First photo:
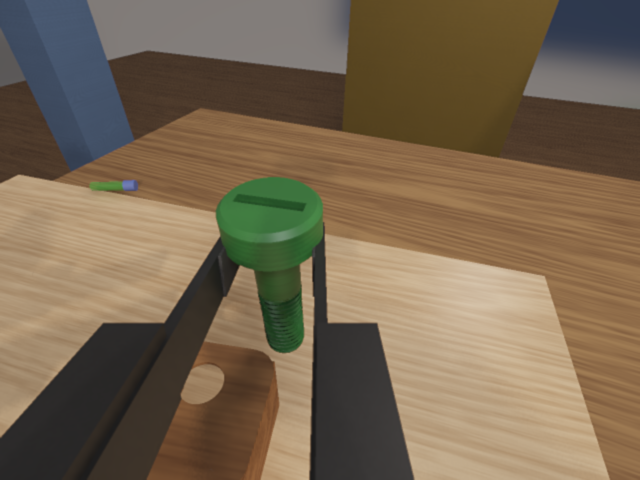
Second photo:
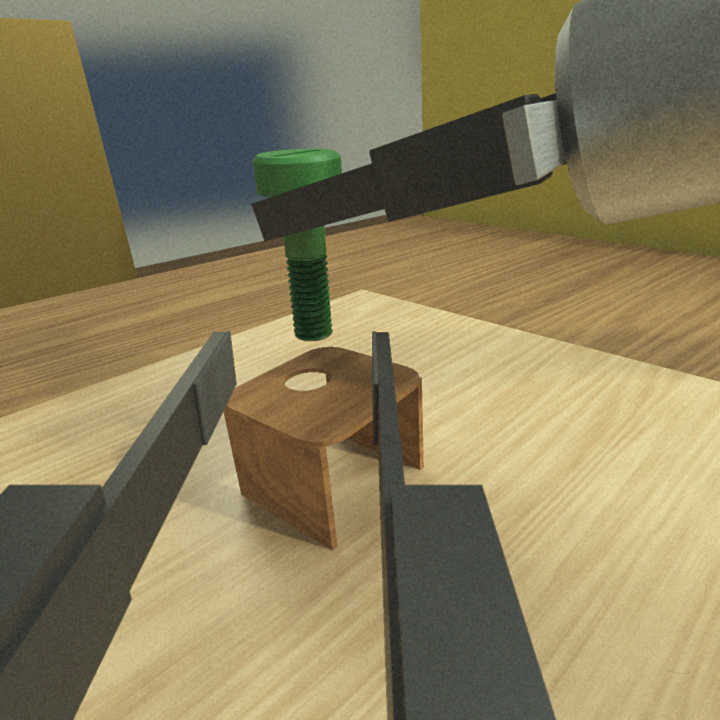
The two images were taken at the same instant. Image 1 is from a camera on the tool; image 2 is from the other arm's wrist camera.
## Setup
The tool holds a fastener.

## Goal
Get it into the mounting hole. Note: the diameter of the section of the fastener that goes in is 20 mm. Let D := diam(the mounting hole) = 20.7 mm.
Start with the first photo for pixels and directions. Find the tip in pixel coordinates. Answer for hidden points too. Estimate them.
(285, 337)
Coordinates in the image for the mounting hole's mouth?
(201, 382)
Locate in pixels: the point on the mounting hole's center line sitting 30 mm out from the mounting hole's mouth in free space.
(187, 345)
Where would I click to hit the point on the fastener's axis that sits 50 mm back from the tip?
(277, 271)
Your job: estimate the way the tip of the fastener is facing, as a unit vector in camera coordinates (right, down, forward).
[0.00, 0.75, 0.67]
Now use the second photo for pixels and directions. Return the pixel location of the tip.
(313, 333)
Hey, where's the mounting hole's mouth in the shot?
(307, 378)
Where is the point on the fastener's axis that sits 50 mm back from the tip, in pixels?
(304, 235)
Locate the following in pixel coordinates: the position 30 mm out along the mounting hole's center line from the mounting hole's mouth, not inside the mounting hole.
(299, 313)
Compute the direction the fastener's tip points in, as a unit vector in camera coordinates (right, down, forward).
[0.04, 0.89, 0.46]
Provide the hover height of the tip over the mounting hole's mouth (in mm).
2.6 mm
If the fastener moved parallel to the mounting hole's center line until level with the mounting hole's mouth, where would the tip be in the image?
(314, 338)
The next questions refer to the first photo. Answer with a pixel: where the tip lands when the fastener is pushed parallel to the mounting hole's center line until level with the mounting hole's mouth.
(285, 340)
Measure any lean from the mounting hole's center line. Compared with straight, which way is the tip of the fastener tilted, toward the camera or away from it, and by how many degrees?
Away from the camera, 2°
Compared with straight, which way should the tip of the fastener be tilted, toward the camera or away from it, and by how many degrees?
Toward the camera, 2°
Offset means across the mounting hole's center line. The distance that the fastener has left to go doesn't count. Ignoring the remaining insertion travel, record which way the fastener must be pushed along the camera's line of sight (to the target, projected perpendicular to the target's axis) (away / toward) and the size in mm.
Toward, 9.4 mm
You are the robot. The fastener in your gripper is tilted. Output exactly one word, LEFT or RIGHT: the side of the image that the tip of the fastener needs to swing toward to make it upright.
LEFT
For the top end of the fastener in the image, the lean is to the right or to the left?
left
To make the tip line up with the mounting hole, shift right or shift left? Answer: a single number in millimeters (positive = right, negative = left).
-43.5
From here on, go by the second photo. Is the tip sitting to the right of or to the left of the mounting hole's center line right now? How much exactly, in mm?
Right, 5.1 mm
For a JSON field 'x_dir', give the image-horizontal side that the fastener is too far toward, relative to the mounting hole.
right
